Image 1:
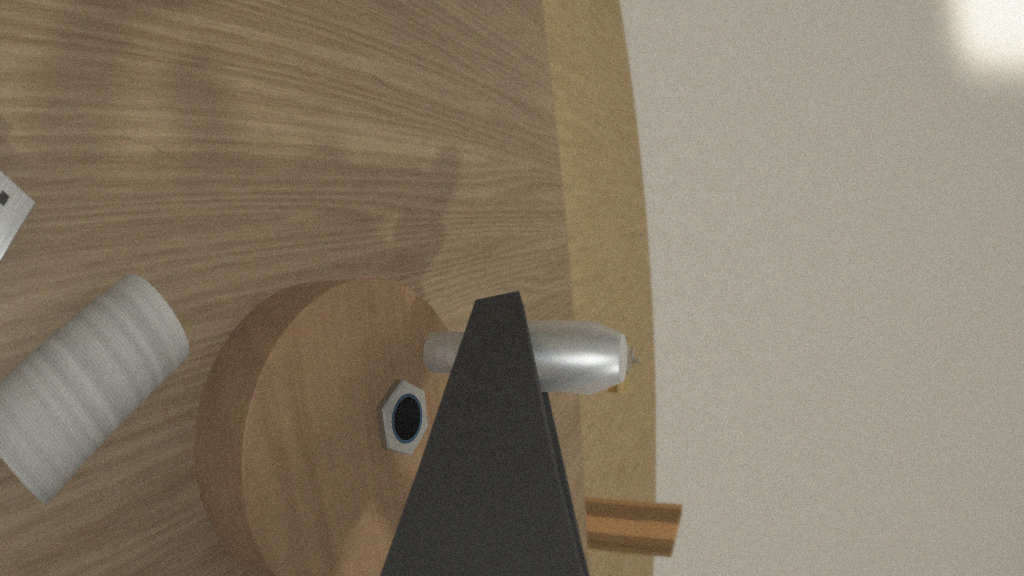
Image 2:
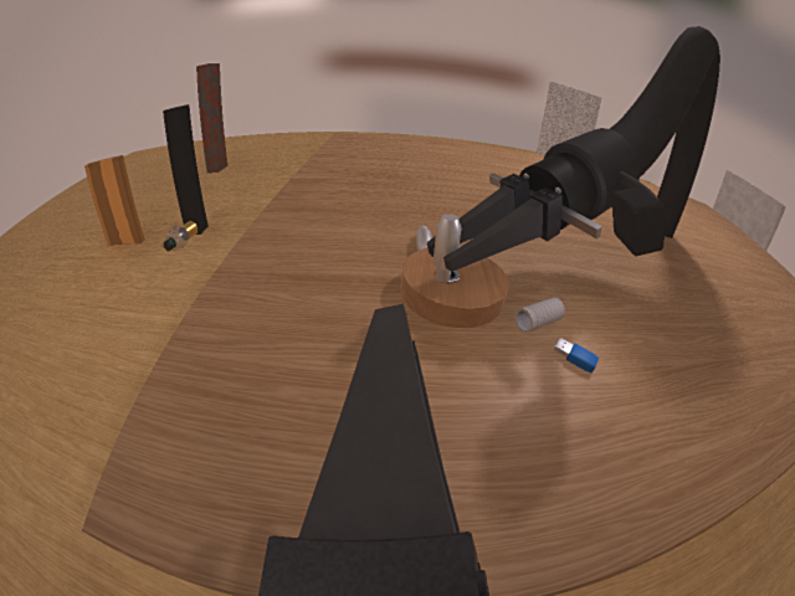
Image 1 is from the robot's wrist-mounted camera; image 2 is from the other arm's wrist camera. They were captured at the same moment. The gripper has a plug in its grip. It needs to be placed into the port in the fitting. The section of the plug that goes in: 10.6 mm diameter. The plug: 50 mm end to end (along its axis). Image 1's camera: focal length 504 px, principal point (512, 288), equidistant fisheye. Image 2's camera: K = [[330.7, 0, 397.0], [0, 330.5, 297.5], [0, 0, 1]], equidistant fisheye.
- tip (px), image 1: (429, 351)
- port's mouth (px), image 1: (407, 418)
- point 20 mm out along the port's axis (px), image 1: (474, 426)
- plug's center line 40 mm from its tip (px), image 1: (581, 357)
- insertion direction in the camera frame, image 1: [-0.91, 0.04, 0.42]
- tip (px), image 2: (442, 280)
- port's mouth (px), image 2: (447, 273)
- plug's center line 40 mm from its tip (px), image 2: (448, 230)
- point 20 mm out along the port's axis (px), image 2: (451, 251)
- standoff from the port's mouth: 5.0 mm
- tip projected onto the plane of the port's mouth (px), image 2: (441, 285)
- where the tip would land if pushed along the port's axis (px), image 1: (413, 351)
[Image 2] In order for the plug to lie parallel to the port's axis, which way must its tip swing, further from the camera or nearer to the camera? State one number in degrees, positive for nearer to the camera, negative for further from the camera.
-1
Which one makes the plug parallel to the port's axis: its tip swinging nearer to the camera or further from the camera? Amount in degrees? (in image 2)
further, 1°
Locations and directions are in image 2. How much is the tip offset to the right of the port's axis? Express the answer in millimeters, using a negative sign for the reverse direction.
-3.1
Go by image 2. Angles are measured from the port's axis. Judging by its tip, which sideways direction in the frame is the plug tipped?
Right
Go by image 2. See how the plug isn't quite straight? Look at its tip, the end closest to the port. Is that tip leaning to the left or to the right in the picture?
Right
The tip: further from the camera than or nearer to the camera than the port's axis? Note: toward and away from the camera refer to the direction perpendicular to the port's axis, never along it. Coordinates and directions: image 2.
nearer
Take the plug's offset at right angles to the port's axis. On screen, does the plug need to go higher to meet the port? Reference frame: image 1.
No
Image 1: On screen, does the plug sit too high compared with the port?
Yes
